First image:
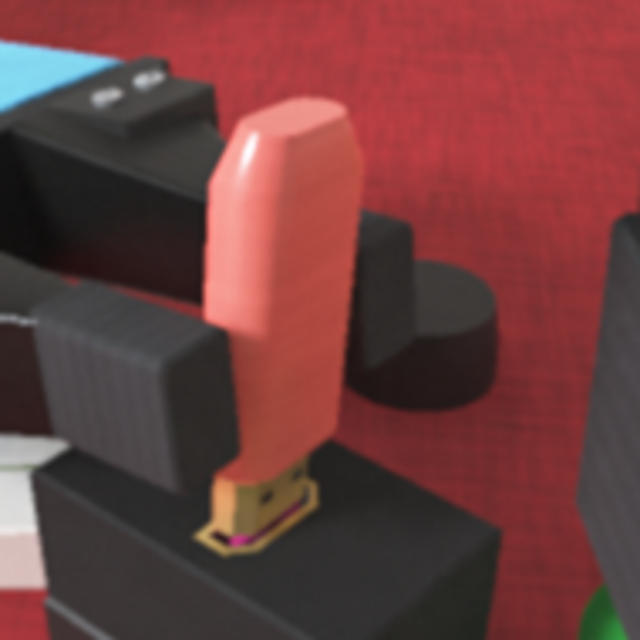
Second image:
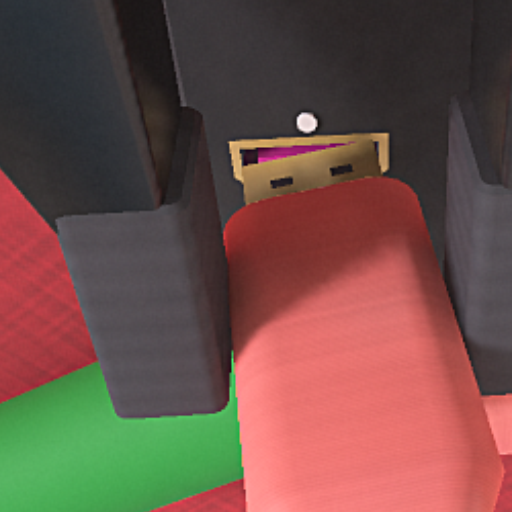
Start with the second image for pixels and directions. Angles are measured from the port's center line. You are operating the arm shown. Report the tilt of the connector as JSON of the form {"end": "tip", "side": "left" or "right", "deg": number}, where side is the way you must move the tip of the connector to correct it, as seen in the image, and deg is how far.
{"end": "tip", "side": "right", "deg": 5.8}
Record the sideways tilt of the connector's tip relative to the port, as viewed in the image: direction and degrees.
Left, 5.8°
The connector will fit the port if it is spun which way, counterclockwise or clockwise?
clockwise
